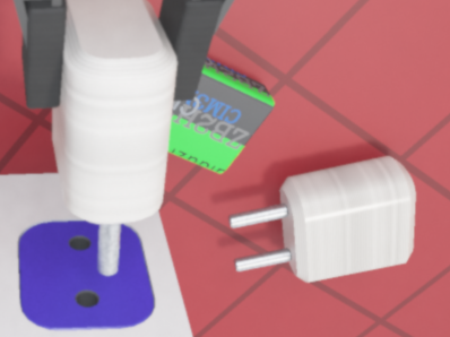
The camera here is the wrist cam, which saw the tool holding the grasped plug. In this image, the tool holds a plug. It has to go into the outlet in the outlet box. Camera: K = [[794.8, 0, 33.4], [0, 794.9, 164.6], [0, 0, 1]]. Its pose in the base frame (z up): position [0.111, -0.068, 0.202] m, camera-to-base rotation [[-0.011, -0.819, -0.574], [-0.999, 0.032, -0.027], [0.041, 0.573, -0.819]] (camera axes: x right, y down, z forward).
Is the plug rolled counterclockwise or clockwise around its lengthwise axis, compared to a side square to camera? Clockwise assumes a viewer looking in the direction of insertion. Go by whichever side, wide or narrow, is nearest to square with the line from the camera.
counterclockwise
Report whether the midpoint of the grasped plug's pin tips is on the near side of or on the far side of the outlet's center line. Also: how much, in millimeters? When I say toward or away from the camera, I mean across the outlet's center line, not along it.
near side, 1.2 mm
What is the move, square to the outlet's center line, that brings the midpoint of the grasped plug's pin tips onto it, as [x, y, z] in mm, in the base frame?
[0.0, 3.5, -1.7]
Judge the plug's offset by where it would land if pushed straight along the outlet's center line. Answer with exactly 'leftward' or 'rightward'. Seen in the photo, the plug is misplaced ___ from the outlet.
rightward
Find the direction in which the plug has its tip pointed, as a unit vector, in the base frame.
[-1.00, 0.00, -0.02]
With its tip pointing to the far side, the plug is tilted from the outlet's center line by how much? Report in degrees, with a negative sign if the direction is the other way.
1
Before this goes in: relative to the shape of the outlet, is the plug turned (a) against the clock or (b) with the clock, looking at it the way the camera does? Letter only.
a
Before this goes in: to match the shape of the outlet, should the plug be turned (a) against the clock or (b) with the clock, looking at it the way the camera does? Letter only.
b
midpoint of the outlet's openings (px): (83, 269)
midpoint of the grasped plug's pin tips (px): (100, 240)
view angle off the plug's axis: 49°
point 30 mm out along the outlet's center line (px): (86, 164)
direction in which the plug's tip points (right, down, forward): [0.01, 0.81, 0.59]
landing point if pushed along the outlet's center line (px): (99, 274)
